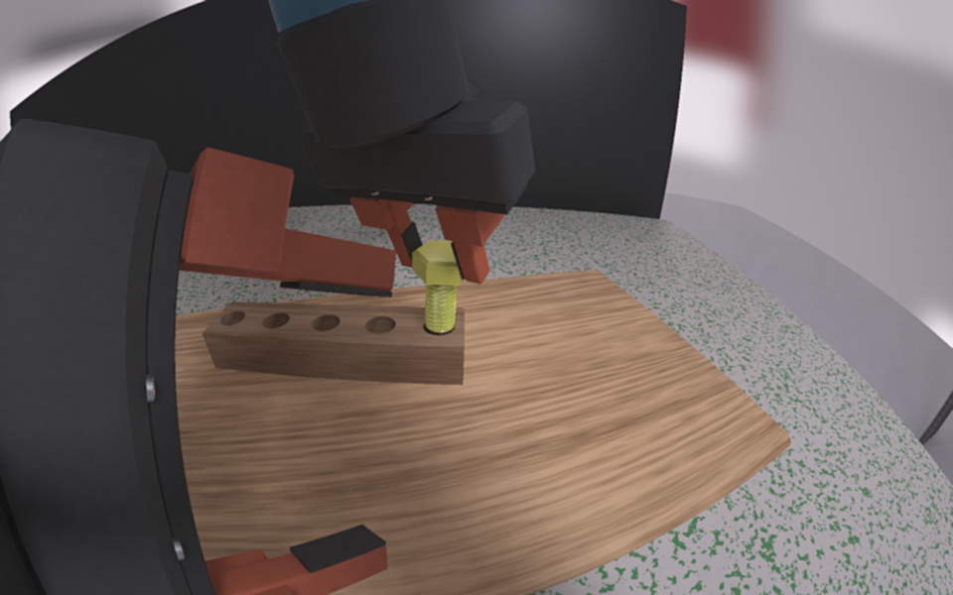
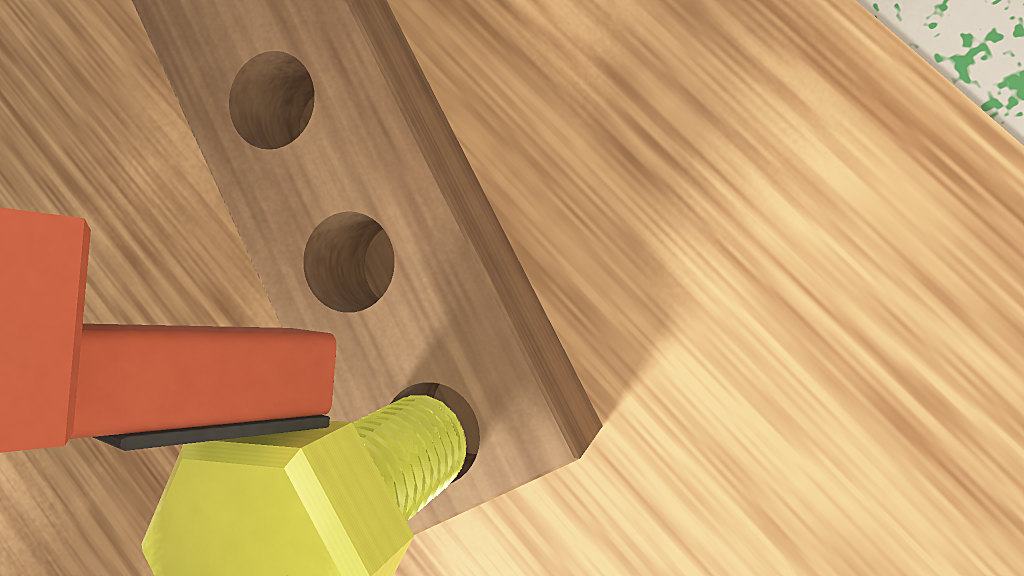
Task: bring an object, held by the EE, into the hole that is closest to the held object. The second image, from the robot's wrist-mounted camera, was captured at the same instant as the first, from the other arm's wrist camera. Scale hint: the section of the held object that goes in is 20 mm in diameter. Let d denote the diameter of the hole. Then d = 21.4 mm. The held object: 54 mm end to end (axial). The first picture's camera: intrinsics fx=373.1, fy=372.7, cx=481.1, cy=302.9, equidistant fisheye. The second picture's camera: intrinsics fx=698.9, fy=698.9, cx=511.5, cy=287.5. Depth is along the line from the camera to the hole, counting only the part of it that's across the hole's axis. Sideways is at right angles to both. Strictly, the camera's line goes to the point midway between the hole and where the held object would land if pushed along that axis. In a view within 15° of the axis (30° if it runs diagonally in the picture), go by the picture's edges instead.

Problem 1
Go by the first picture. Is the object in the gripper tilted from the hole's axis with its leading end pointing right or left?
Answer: Left

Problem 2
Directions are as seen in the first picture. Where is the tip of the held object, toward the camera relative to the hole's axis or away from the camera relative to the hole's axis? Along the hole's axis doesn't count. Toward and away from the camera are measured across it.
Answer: Toward

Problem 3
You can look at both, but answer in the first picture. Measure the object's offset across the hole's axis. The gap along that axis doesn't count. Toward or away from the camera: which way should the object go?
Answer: Away from the camera

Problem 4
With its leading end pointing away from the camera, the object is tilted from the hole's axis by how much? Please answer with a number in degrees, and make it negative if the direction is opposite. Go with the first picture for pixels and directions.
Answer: 5

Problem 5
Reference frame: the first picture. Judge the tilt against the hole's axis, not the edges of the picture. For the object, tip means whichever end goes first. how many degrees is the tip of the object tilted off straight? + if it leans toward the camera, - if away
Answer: -5°
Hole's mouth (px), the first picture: x=438, y=326
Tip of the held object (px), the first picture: x=439, y=324
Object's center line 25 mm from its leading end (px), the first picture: x=441, y=292
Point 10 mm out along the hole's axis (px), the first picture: x=438, y=313
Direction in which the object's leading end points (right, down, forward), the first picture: [-0.10, 0.82, 0.56]
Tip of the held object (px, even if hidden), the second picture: x=423, y=441
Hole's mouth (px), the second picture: x=430, y=434
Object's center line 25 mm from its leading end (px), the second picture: x=358, y=485
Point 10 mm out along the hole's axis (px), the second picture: x=410, y=445
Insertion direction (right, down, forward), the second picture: [0.26, -0.01, 0.96]
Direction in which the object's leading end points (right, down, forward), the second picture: [0.32, -0.09, 0.94]
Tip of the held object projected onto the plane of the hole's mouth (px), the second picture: x=427, y=438
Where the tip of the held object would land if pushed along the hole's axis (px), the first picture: x=439, y=327

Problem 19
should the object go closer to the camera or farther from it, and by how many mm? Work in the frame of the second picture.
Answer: closer to the camera, 0.9 mm

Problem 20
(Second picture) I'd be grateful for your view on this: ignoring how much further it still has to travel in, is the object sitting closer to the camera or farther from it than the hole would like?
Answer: farther
